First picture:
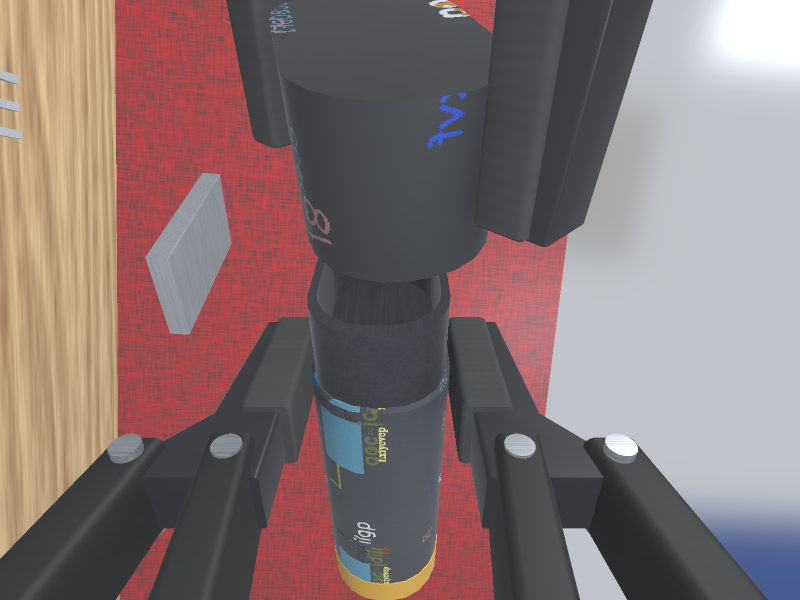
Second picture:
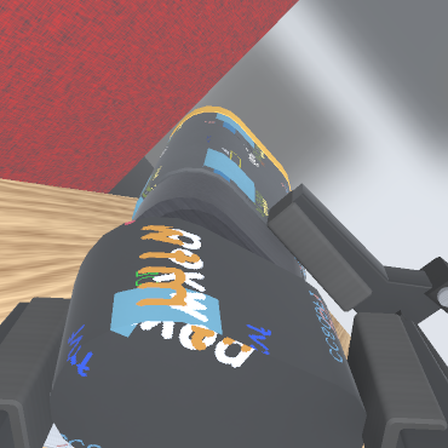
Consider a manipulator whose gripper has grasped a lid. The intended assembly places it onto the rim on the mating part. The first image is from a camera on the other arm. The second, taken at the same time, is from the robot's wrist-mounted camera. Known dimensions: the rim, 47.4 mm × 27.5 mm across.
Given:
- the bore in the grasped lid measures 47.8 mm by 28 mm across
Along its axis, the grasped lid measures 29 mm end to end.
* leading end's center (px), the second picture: (207, 312)
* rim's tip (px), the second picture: (217, 288)
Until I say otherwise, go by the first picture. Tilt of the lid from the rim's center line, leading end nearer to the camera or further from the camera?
further
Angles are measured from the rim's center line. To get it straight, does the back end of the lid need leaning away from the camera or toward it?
Away from the camera
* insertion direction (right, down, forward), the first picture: [0.00, 0.83, 0.56]
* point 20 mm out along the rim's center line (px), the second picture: (211, 337)
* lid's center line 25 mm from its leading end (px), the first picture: (380, 60)
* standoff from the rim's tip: 1.50 cm
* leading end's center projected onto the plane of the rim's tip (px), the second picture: (212, 278)
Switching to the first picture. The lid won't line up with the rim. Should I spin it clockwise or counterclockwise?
Spin it 14° clockwise.
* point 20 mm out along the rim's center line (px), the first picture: (378, 173)
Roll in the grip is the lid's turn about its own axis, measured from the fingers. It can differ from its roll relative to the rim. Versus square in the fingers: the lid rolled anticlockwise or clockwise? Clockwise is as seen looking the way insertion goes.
clockwise
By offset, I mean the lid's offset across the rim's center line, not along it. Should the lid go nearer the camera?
Yes
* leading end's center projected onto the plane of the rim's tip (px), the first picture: (385, 259)
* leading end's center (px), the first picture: (384, 193)
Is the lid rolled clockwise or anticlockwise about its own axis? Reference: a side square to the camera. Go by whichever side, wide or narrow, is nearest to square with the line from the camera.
anticlockwise
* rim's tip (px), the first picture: (380, 265)
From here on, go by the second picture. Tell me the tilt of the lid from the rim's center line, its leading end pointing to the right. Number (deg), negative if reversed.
-8
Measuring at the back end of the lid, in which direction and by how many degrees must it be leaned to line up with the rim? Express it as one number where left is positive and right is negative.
+8°
